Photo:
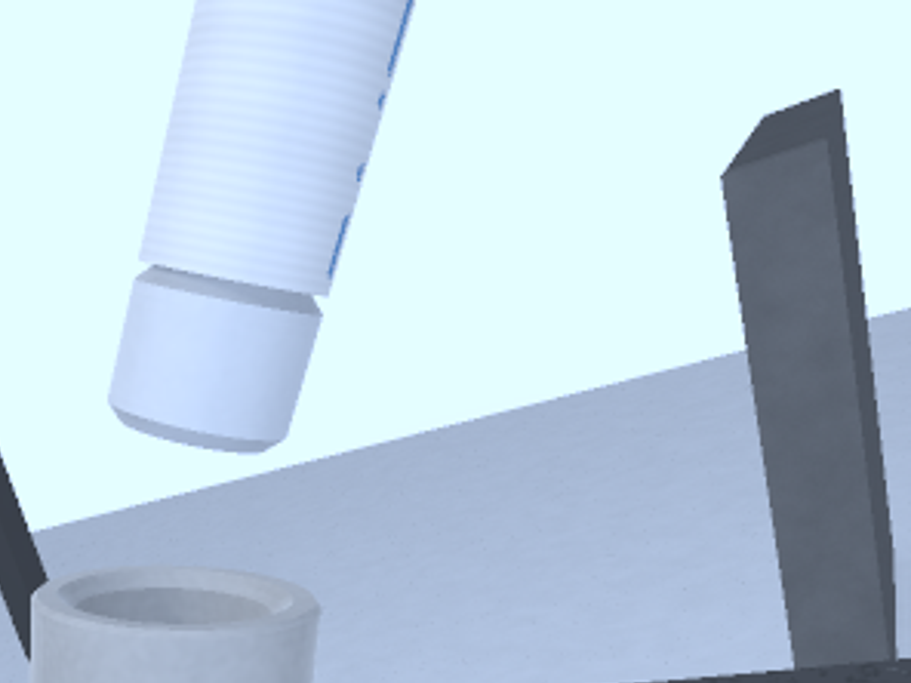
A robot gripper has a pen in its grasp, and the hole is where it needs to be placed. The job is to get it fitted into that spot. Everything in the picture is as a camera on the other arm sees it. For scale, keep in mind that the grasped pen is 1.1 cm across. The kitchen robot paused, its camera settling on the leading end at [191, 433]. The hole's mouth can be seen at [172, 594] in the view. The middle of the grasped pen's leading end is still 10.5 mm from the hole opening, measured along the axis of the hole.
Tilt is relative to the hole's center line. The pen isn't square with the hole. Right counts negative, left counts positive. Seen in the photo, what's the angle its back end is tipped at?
-11°
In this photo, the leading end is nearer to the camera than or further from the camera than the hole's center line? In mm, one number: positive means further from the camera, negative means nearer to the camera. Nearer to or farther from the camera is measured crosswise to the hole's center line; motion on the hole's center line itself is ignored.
-2.2
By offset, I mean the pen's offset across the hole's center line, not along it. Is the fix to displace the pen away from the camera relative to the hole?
Yes
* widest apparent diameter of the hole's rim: 201 px
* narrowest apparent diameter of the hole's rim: 46 px
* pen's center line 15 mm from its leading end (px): [262, 159]
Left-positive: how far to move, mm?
0.6 mm
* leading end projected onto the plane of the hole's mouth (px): [182, 602]
